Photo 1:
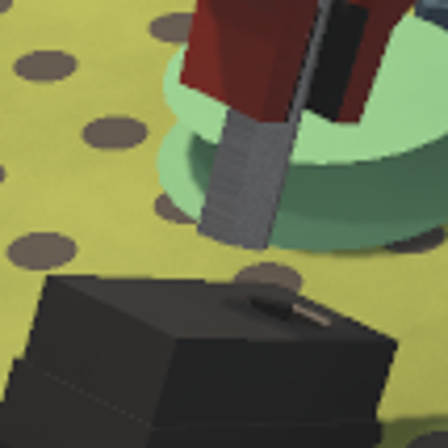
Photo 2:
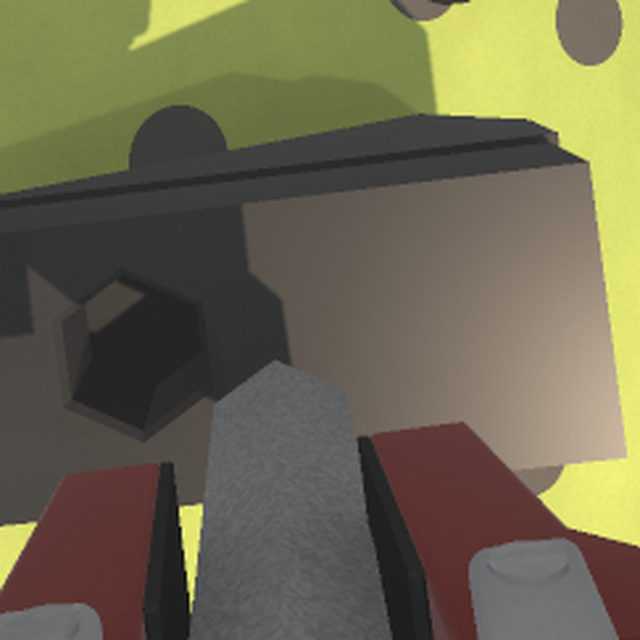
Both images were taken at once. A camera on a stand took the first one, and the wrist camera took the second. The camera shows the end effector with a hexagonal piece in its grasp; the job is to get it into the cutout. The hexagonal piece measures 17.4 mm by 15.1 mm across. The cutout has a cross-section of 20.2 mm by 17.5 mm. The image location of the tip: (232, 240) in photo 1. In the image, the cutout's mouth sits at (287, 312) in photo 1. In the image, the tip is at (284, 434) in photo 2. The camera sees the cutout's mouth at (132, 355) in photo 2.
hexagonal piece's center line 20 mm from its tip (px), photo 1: (255, 150)
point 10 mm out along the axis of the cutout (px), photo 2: (122, 382)
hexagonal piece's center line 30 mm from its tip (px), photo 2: (290, 582)
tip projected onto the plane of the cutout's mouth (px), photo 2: (282, 391)
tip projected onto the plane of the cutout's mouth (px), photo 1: (214, 299)
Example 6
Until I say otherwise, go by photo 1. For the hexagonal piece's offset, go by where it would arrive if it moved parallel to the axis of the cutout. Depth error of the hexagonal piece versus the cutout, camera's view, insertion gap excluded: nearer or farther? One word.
nearer
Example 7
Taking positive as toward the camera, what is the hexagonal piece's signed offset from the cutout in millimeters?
+11 mm
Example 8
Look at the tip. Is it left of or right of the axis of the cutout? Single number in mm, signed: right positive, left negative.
-16
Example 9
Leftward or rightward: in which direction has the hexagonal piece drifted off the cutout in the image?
Leftward
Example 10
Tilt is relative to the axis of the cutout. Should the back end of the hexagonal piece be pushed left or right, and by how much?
Right, 2.0°
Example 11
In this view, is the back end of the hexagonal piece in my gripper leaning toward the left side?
Yes
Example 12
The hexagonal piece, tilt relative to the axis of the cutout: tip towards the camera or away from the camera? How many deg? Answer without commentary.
towards, 1.5°
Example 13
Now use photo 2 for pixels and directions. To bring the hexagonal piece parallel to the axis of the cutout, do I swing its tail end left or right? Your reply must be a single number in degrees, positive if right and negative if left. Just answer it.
-0.7
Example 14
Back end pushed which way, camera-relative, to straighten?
Toward the camera.
